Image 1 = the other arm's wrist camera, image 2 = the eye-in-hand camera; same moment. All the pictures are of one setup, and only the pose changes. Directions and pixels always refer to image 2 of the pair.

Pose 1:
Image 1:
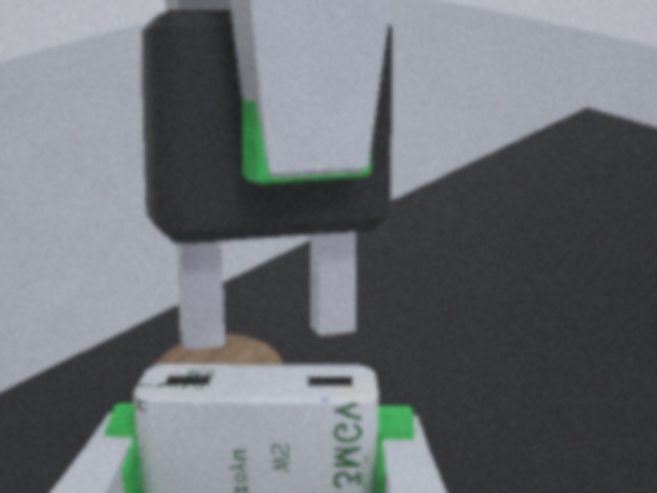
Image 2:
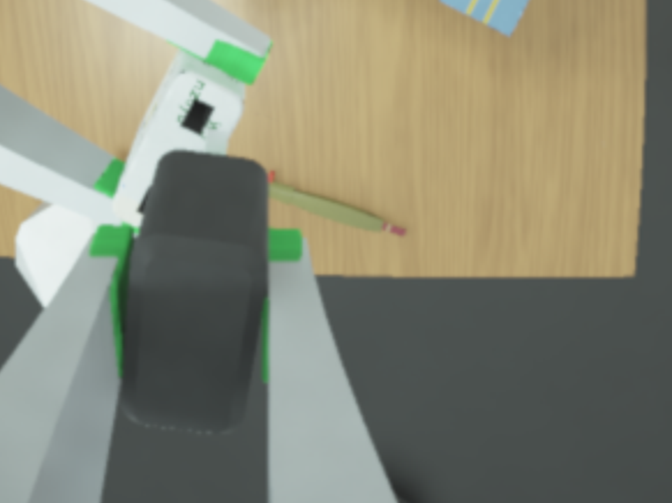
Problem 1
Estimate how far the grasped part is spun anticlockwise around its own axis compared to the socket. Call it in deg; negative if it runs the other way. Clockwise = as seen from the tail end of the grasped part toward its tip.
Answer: 19
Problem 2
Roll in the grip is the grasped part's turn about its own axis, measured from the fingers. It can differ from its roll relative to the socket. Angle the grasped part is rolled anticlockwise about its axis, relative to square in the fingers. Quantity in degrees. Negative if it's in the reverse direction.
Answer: -8
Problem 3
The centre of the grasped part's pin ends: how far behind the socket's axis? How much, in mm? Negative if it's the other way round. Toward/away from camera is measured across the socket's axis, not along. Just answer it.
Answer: 4
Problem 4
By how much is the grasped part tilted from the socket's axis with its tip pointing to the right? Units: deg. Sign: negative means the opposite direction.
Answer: 0
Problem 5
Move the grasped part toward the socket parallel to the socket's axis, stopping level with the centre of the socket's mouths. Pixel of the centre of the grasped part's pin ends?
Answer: [211, 184]

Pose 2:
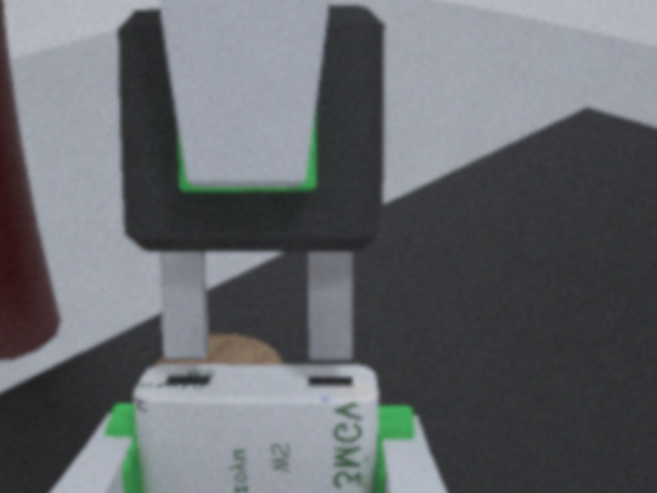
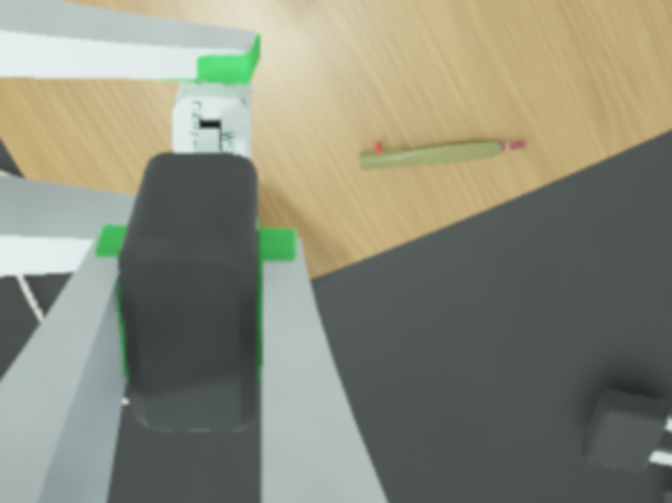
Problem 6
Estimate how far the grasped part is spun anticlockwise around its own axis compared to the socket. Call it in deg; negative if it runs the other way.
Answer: 0
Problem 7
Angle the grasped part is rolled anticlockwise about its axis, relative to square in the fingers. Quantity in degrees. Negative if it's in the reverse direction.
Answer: 0
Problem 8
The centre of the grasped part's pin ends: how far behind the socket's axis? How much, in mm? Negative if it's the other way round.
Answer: 0
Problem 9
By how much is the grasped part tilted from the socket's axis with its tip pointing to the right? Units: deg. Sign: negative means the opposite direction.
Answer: 0
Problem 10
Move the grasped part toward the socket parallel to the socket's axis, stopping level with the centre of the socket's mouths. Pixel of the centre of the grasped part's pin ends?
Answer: [210, 184]

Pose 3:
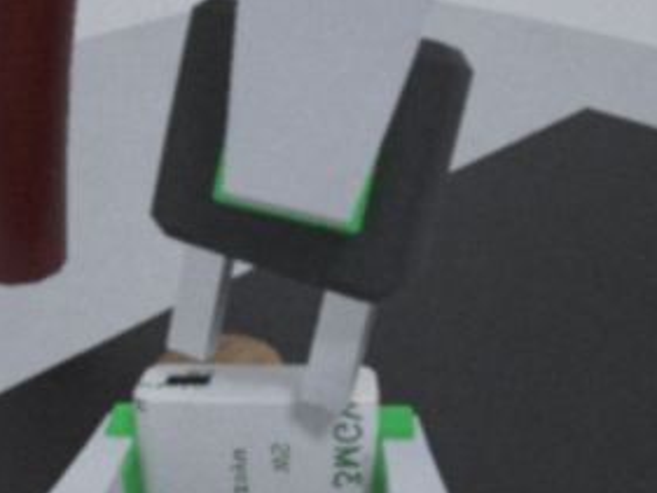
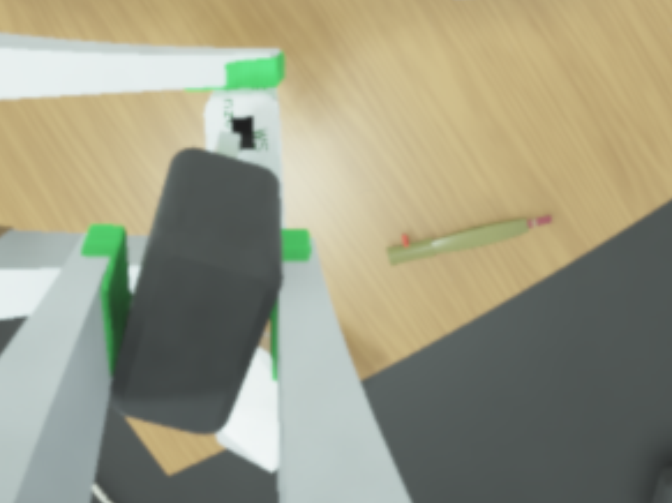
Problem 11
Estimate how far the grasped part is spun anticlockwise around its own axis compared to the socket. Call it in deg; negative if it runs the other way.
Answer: -21
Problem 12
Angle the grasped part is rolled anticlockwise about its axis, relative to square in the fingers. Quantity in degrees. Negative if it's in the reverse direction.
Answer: -17
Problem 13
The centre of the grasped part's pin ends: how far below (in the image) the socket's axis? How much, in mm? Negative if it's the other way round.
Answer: 1
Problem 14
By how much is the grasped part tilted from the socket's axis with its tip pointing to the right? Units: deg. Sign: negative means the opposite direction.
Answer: 0
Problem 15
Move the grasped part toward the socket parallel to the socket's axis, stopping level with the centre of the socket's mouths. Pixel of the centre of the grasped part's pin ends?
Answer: [211, 189]

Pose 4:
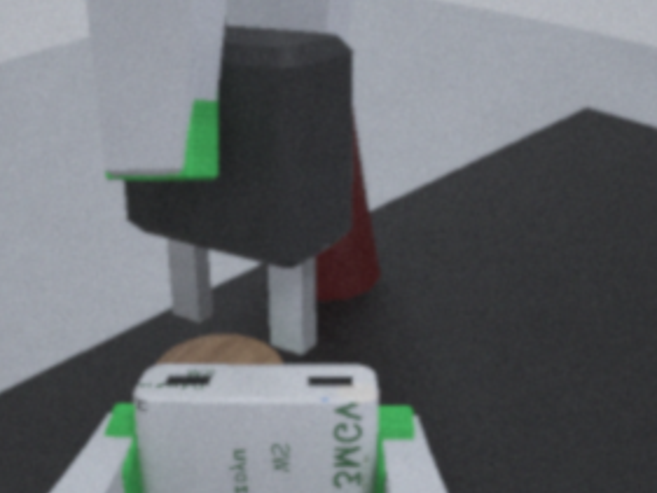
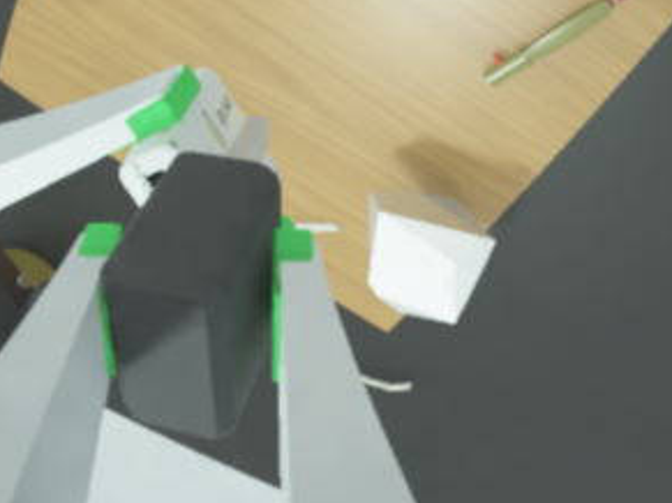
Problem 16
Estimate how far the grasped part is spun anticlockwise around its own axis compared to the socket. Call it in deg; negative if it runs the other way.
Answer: -31
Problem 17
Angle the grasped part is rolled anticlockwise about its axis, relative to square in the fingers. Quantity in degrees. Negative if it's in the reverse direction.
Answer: 1
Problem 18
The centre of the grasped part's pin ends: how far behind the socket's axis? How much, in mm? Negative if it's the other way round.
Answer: -18
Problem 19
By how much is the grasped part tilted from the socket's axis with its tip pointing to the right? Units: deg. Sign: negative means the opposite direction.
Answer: 7
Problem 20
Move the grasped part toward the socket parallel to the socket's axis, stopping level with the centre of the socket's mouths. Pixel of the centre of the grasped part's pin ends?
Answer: [261, 172]
